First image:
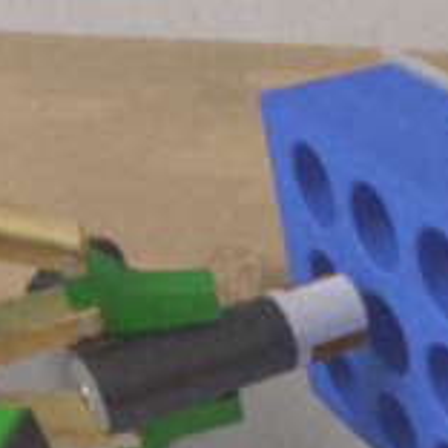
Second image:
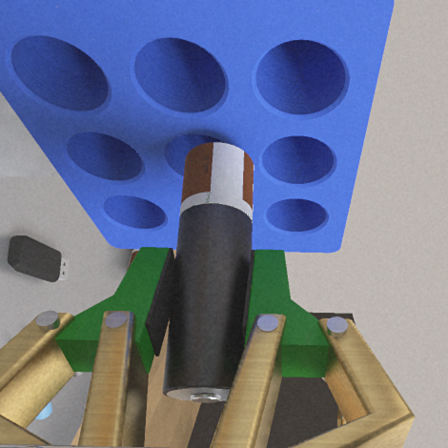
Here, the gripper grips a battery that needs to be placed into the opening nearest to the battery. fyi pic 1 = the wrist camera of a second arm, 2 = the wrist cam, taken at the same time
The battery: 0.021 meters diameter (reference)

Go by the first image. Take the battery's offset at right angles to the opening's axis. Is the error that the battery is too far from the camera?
Yes
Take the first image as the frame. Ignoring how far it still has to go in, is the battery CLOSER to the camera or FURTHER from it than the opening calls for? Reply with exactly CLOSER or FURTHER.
FURTHER
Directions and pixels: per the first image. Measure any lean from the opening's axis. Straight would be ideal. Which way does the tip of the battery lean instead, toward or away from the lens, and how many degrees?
Away from the lens, 2°
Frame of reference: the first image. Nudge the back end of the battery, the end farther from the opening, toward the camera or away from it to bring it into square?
Away from it
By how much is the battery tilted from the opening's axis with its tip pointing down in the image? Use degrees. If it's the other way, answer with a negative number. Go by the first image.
1
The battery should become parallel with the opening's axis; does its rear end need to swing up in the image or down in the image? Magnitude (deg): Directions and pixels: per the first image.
Down, 1°
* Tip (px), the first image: [348, 309]
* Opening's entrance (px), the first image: [384, 336]
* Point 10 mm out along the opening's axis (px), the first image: [352, 348]
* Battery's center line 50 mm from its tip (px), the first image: [171, 368]
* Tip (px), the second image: [219, 164]
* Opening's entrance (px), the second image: [201, 162]
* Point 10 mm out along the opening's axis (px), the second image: [197, 187]
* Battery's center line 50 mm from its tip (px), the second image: [210, 318]
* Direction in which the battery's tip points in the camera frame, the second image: [-0.01, -0.92, 0.40]
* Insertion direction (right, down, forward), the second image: [0.02, -0.91, 0.42]
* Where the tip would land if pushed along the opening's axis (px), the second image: [221, 148]
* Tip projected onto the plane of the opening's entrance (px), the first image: [368, 302]
